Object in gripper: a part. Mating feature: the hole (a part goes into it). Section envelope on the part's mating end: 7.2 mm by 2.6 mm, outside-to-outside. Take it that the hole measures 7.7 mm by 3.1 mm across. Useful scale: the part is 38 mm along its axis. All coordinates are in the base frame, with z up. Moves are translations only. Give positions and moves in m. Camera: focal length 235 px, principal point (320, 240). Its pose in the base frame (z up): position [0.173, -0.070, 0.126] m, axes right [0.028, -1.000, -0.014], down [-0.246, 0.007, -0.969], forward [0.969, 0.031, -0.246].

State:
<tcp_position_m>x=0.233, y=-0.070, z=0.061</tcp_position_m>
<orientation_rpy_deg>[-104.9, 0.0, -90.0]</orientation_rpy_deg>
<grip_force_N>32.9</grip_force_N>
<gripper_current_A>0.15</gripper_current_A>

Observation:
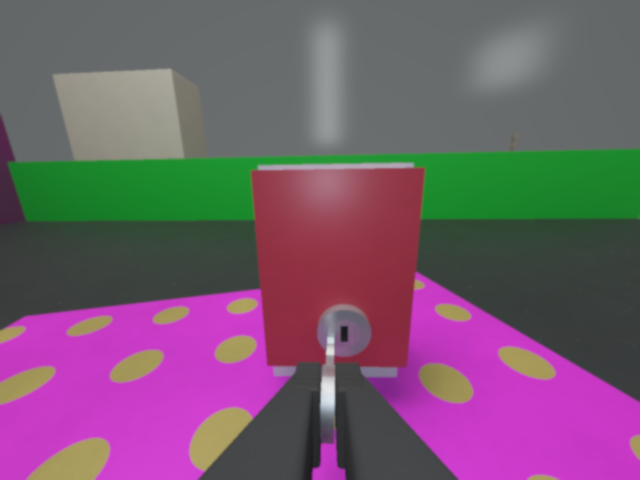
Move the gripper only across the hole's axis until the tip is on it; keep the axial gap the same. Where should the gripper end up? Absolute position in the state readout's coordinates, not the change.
x=0.233, y=-0.075, z=0.061
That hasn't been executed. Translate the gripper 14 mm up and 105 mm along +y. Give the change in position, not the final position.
x=0.000, y=0.105, z=0.014
